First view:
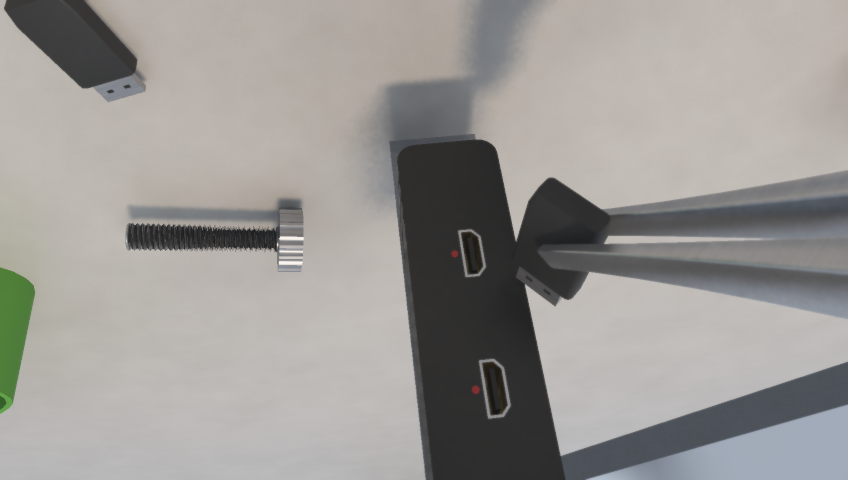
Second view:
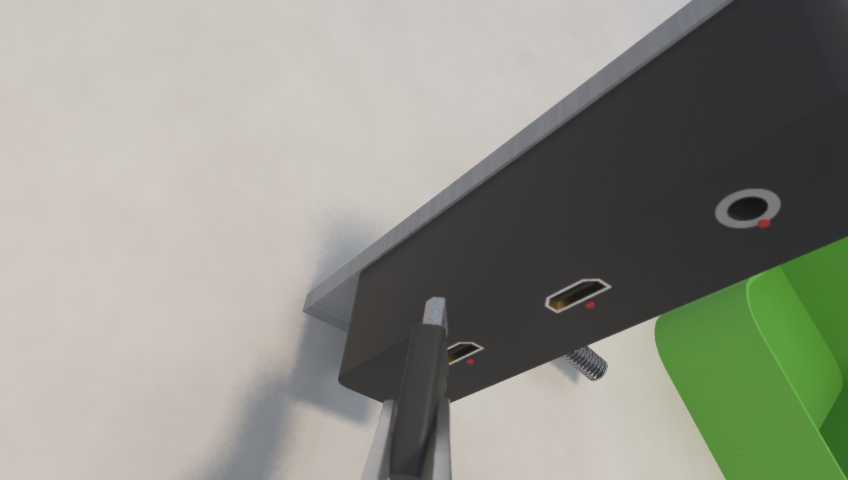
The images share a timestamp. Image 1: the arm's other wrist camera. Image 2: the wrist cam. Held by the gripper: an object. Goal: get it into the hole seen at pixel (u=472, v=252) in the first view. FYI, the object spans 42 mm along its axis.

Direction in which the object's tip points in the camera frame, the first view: [-0.03, 0.52, 0.85]
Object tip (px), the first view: (539, 287)

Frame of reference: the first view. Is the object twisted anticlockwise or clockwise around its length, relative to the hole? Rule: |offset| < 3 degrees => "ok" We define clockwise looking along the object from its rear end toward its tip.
Anticlockwise

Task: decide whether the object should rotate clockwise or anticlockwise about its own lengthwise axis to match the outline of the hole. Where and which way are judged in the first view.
Clockwise
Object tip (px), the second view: (437, 312)
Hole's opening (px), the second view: (455, 353)
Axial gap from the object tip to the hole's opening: 1.4 mm

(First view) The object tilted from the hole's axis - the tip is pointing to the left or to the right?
Left

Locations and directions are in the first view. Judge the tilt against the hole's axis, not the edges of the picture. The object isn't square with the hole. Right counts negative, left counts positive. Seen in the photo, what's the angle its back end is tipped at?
-1.5°
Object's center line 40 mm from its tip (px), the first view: (571, 209)
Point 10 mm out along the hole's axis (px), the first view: (474, 235)
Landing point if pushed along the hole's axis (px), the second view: (437, 307)
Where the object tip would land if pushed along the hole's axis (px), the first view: (539, 289)

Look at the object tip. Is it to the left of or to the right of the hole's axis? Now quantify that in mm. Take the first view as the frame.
Right, 21.3 mm

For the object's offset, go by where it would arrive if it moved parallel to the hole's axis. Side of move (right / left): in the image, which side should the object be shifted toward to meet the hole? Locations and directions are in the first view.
Left

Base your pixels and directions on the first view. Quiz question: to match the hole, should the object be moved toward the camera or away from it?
Away from it

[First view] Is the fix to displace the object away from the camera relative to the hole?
Yes

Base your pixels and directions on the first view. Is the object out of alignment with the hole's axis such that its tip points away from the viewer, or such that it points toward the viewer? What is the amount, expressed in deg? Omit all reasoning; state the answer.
Toward, 1.8 degrees

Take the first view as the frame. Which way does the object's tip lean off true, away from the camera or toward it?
Toward

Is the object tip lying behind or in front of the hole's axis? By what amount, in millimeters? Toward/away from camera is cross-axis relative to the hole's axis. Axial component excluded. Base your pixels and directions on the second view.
In front, 21.7 mm

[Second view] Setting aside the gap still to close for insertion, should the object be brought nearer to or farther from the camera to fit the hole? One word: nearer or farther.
farther

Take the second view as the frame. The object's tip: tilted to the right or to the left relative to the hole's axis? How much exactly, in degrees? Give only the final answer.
Right, 2.3 degrees

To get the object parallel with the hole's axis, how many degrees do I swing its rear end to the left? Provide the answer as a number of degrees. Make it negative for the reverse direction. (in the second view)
-2.3
